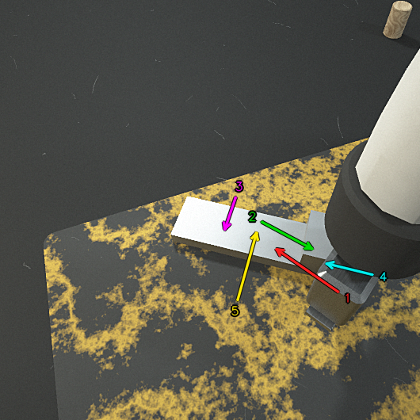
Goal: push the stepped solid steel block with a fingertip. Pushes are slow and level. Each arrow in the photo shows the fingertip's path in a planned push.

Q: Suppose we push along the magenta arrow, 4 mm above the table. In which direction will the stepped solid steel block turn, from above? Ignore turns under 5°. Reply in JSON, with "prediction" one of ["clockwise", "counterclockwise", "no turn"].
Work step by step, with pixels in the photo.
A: The push goes from (235, 197) to (224, 229).
In the photo, it goes mostly down.
The center of mass is at (272, 237). Projected to the push's height, it's at (271, 241).
The push's line passes left of the center of mass.
Pushing down, left of the center of mass, turns it counterclockwise.
Answer: {"prediction": "counterclockwise"}
